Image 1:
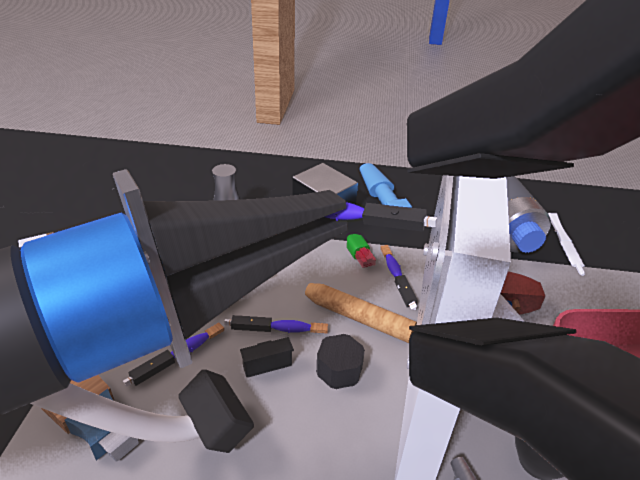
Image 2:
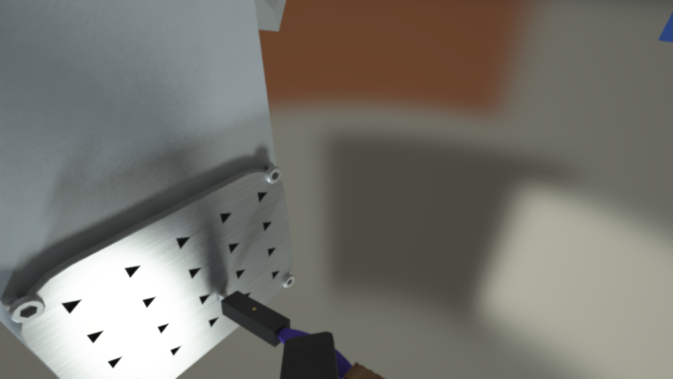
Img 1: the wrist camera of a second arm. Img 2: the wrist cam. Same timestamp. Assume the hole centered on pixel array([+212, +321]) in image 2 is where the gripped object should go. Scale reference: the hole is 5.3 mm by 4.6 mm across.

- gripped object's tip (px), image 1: (436, 221)
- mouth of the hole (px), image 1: (439, 212)
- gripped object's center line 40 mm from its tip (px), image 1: (353, 212)
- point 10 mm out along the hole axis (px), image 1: (417, 208)
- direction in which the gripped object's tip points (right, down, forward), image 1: [0.93, 0.13, -0.35]
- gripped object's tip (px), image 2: (221, 297)
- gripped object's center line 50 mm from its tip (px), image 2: (317, 353)
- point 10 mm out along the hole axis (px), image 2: (226, 336)
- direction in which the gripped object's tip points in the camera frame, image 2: [-0.81, -0.21, 0.54]
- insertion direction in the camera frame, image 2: [-0.74, -0.40, 0.54]
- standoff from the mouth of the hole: 0.4 mm
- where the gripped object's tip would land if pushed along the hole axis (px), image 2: (221, 296)
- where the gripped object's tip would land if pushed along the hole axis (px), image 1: (436, 222)

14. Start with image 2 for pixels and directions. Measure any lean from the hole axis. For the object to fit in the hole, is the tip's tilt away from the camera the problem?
Yes

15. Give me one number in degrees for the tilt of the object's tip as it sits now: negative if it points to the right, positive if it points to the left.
+9°

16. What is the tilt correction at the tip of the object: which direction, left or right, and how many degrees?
Right, 9°

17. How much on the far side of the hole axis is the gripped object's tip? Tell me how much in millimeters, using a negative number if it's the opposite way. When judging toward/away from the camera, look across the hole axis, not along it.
-8.3

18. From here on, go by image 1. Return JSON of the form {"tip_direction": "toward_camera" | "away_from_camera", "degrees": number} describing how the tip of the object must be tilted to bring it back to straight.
{"tip_direction": "away_from_camera", "degrees": 11}
